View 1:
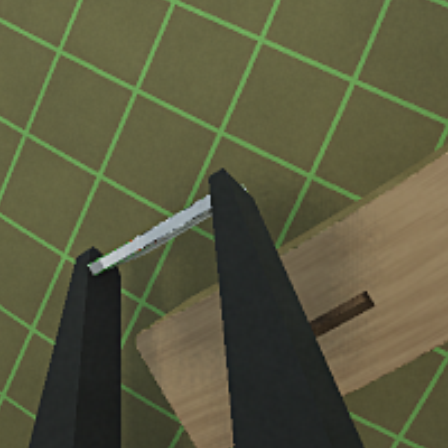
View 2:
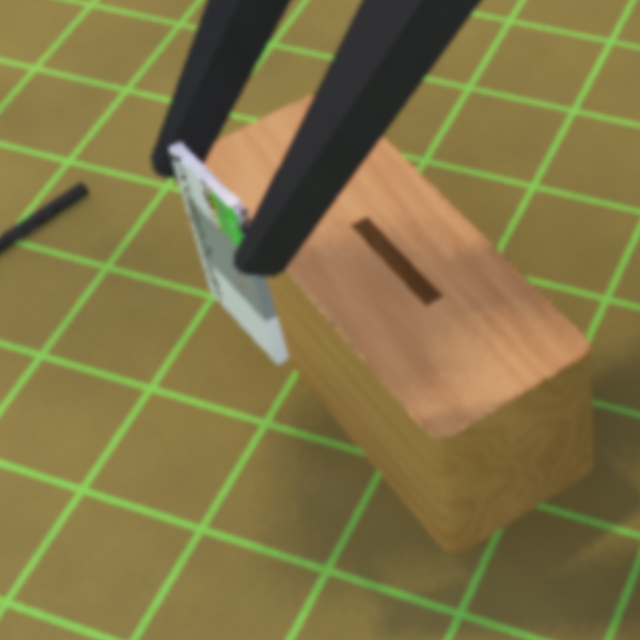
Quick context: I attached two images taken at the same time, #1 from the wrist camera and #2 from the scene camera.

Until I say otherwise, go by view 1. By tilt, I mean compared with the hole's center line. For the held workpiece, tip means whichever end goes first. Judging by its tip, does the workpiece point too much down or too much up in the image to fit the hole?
down

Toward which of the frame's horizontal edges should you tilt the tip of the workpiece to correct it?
Toward the top edge
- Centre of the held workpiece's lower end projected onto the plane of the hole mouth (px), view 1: [212, 211]
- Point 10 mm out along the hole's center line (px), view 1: [307, 341]
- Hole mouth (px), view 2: [395, 260]
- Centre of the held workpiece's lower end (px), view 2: [249, 325]

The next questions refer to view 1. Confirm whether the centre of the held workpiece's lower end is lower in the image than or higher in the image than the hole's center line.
Higher
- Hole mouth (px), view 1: [317, 327]
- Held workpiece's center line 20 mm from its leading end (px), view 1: [169, 229]
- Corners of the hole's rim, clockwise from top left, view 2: [350, 225], [367, 216], [444, 296], [426, 306]
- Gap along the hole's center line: 11 mm
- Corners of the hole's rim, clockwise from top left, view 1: [261, 347], [366, 290], [375, 305], [270, 361]
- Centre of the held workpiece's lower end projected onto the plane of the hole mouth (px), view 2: [258, 368]
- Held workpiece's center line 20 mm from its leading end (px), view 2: [223, 234]
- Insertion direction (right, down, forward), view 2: [0.08, 0.76, 0.65]
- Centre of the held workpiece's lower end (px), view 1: [194, 219]

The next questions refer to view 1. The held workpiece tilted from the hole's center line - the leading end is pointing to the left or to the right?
Left
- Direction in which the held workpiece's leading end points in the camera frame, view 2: [0.15, 0.82, 0.56]
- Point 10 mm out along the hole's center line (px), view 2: [390, 221]

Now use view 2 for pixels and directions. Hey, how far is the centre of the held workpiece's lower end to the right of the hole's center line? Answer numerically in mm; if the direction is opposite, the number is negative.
-27

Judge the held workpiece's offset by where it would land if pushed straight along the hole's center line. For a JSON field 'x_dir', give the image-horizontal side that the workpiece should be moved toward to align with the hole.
right
